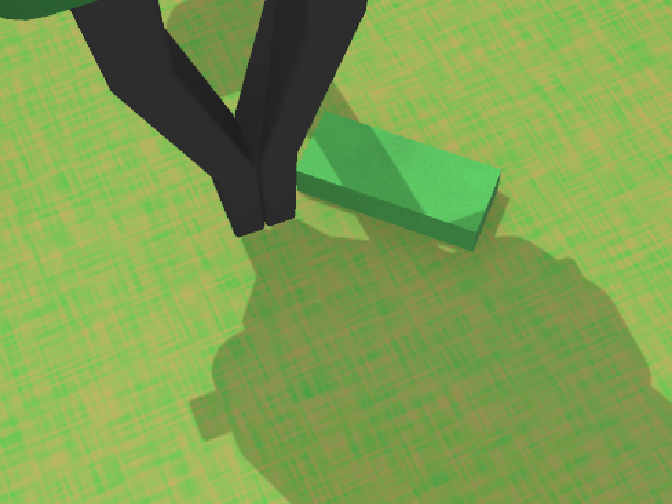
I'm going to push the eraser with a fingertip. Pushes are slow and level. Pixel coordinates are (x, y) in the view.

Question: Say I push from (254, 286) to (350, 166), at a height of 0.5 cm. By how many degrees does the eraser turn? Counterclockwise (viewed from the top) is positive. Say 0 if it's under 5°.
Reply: -36
